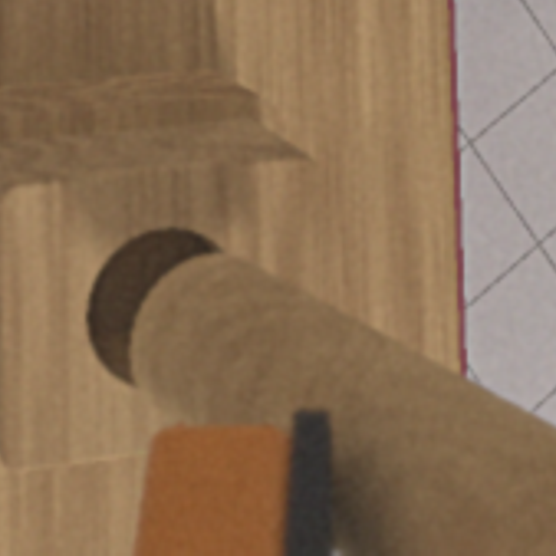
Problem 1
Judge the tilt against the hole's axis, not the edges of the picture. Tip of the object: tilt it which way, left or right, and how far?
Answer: 11° to the right

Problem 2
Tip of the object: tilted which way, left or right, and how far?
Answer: 11° to the left

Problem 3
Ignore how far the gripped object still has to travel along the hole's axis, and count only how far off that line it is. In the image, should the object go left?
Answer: Yes

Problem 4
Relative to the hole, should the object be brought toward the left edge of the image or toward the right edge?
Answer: It should be brought toward the left edge.

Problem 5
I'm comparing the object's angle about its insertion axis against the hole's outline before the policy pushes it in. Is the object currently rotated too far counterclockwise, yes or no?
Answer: No.

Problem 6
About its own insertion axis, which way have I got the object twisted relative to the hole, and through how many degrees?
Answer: Clockwise, through 2 degrees.
